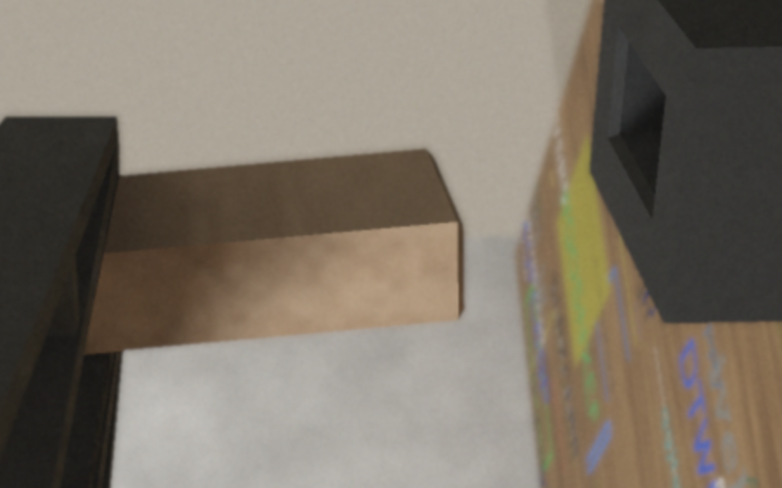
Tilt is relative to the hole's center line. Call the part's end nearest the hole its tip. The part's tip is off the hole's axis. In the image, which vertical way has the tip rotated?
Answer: Up

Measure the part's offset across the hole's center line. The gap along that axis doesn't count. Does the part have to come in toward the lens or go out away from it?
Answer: out

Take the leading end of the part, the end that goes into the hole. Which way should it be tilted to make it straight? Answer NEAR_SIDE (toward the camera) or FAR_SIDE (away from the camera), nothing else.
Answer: NEAR_SIDE

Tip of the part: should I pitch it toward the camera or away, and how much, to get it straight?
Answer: Toward, 2°

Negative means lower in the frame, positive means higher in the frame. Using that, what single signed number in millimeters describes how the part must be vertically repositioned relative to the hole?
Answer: +7.3 mm
